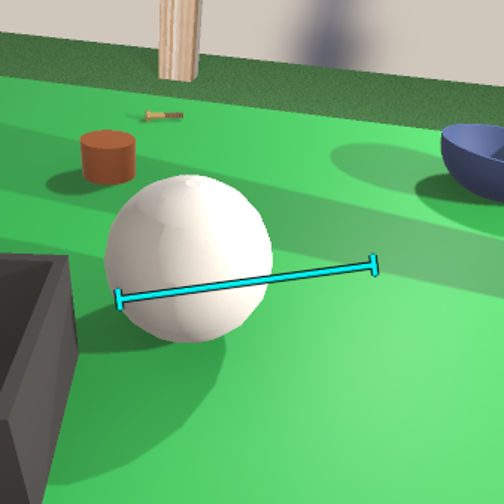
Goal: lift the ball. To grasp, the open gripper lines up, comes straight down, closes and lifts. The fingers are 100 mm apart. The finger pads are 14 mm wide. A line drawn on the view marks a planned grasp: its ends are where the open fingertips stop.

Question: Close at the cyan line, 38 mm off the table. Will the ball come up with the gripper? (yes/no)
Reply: no
